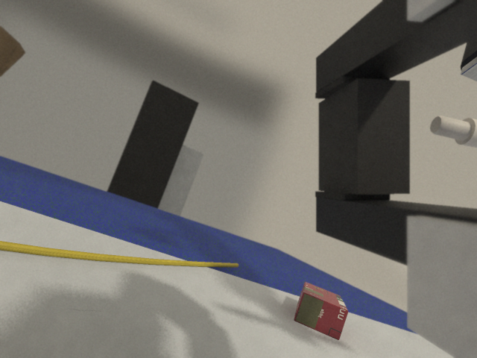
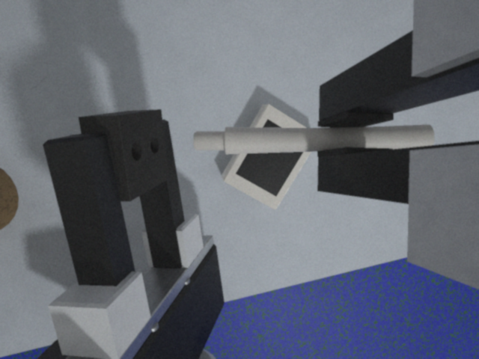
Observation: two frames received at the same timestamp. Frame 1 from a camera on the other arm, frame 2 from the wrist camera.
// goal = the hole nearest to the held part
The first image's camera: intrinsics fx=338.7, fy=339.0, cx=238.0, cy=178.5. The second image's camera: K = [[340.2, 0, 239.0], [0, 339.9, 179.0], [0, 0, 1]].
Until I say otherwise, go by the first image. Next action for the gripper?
Tilt the held part's back end 11° up in the image and 4° away from the camera, pivoting on its tip. Shift the held part 0.9 mm up in the image and 3.4 mm toward the camera. Then guide it straight in.
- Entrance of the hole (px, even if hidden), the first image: [379, 120]
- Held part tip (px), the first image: [435, 124]
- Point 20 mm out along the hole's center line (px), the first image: [433, 121]
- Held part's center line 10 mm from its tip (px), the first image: [461, 130]
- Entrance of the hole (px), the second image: [136, 151]
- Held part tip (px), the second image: [194, 140]
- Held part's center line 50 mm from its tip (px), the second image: [335, 139]
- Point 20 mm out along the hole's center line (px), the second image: [186, 150]
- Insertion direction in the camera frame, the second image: [-0.97, -0.01, 0.24]
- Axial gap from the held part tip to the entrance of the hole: 23.4 mm
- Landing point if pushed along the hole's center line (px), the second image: [136, 142]
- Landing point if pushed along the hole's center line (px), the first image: [373, 123]
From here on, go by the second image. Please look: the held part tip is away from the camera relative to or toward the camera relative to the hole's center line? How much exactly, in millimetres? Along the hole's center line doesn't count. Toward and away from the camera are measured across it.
Toward, 0.2 mm
